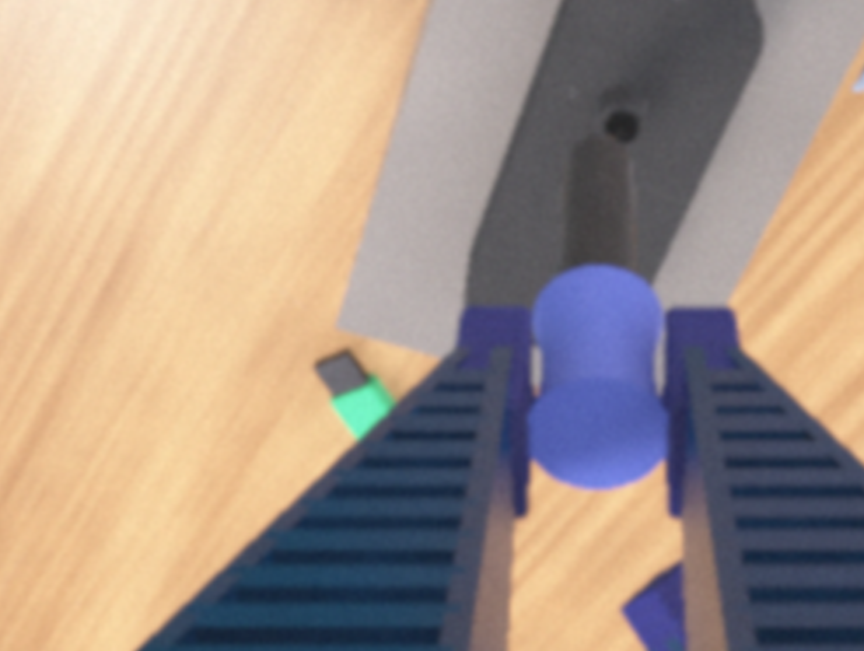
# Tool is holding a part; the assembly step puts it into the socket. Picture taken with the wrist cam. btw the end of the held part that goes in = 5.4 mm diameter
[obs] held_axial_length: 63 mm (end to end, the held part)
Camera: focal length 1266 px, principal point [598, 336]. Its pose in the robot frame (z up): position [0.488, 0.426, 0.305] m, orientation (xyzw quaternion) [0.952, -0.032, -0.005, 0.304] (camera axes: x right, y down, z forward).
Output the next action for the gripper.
Shift the part 3.6 mm right and 1.3 mm farther from the camera. Then guide it straight in.

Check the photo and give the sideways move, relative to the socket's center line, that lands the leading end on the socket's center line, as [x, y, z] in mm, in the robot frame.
[3.6, -1.3, 0.0]

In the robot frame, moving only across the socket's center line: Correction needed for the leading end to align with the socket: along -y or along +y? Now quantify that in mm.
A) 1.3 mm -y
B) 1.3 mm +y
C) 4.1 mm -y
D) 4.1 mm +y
A

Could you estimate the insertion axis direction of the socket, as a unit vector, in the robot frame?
[0.00, 0.00, -1.00]

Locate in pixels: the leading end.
[598, 148]

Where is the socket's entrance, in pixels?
[621, 127]

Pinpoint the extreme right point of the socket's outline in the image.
[640, 127]

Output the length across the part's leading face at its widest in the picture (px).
38

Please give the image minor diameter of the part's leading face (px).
33

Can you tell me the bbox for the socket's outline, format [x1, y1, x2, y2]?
[603, 110, 640, 144]

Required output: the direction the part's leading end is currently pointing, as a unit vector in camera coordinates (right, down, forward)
[0.00, -0.59, 0.81]

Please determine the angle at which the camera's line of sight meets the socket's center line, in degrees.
26

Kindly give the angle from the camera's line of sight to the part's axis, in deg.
28

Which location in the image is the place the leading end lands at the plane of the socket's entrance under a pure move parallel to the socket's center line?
[597, 121]
